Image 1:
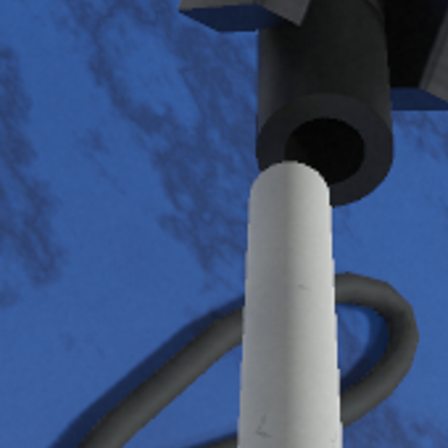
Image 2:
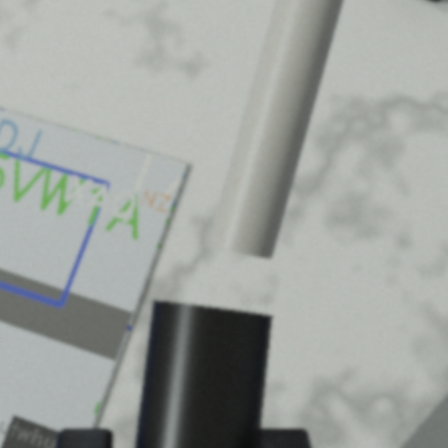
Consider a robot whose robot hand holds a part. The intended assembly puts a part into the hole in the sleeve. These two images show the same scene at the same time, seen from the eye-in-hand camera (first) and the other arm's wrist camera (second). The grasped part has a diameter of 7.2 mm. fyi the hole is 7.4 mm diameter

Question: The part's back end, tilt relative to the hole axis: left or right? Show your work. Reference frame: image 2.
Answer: Tip at (240, 248)
20 mm back along its center line: (290, 69)
If it were straight, that would be at (260, 67)
The difference has a component of 29.1 px right
At about 9.13 px/mm, that's 29.1 / 9.13 = 3.2 mm
Its back end leans asin(3.2 / 20) = 9° that way, so its tip points left
Final answer: Right
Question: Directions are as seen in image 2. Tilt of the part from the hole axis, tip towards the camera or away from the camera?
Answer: Away
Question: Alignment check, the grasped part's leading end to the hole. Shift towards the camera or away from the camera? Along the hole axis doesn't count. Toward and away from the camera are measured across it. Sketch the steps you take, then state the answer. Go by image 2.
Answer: Image 2: tip at (240, 248), hole at (212, 307)
Image 1: tip at (289, 199), hole at (325, 151)
Let g be the gap along the axis, d the offset away from image 2's camera, and s the offset to the right in image 2
s ≈ 2.2 mm
In image 2 it looks 6.5 mm out along the axis: 1.0 g - 0.02 d = 6.5
In image 1 it looks 4.2 mm out along the axis: 0.56 g + 0.65 d - 0.51 s = 4.2
Solving: g = 6.6 mm, d = 2.5 mm
Final answer: Towards
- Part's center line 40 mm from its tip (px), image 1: (289, 392)
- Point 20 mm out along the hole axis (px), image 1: (329, 286)
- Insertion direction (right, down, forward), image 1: [0.00, -0.50, 0.87]
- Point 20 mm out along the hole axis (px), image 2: (234, 119)
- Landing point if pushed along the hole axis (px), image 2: (233, 310)
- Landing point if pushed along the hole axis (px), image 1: (289, 157)
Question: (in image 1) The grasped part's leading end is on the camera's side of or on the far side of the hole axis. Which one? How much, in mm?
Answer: Far side, 0.6 mm
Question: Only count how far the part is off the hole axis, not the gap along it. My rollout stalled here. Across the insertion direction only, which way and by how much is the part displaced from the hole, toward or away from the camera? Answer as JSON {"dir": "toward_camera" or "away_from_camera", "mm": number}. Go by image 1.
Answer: {"dir": "away_from_camera", "mm": 0.6}
